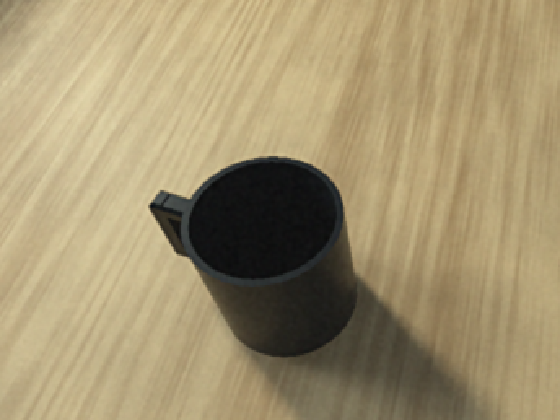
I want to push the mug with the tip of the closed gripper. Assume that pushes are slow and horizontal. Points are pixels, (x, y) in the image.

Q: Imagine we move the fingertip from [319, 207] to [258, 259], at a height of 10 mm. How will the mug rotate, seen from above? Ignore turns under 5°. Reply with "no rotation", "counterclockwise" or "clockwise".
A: counterclockwise
